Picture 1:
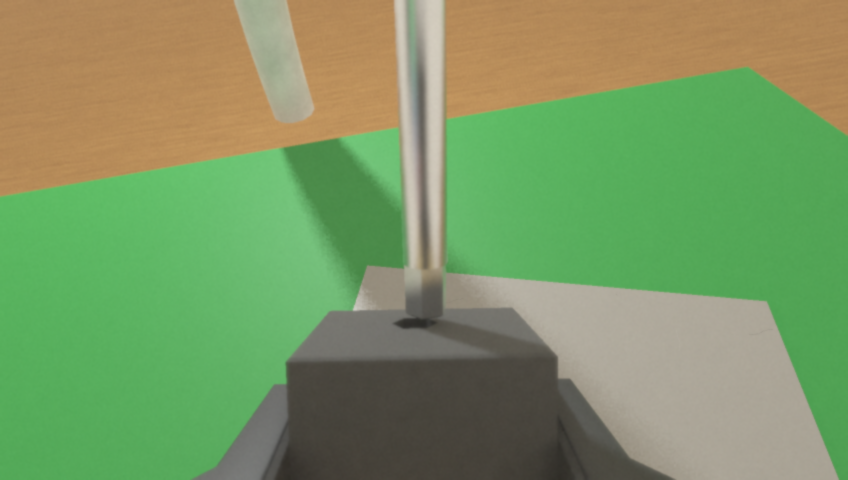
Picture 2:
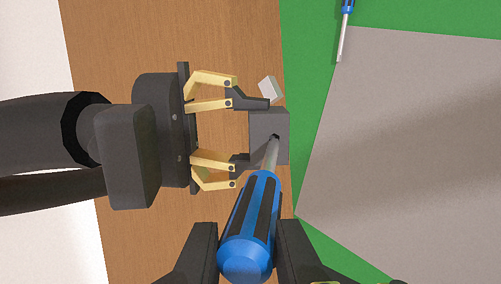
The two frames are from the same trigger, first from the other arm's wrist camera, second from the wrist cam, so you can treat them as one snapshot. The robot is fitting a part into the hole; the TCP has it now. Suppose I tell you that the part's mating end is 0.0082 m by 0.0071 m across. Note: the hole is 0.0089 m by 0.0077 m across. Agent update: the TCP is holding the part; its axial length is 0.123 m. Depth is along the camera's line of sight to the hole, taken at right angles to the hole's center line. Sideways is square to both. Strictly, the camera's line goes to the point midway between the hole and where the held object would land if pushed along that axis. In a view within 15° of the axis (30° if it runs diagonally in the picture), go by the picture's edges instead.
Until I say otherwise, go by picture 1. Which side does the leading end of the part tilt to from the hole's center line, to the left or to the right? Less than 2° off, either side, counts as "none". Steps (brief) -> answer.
Leading end at [426, 311]
50 mm back along its center line: [420, 24]
If it were straight, that would be at [422, 41]
The difference has a component of 1.8 px to the left
At about 5.85 px/mm, that's 1.8 / 5.85 = 0.3 mm
Its rear end leans asin(0.3 / 50) = 0° that way
Answer: none
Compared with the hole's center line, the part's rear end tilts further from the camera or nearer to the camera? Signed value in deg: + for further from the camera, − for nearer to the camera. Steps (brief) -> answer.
If it were straight, the part would be seen about 76° from end-on
It's seen about 65° from end-on
Its rear end leans 76 - 65 = 11° nearer to the camera, so its leading end points further from the camera
Answer: -11
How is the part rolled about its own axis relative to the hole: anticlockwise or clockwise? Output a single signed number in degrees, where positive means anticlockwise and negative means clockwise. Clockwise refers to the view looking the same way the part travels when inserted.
19
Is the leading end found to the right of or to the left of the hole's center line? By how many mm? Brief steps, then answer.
Leading end at [426, 311], hole at [415, 322]
Gap along the axis ≈ 2.2 mm
Pushed straight in, it lands at [426, 322]
Its miss has a component of 11.4 px to the right
Scale that way ≈ 5.21 px/mm
Offset = 11.4 / 5.21 = 2.2 mm
Answer: 2.2 mm right
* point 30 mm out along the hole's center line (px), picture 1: [412, 165]
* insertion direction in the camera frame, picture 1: [0.02, 1.00, 0.08]
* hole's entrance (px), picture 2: [274, 138]
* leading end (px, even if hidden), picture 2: [274, 142]
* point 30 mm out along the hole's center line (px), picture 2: [279, 152]
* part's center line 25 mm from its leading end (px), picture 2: [271, 153]
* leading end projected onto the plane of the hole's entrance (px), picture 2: [273, 141]
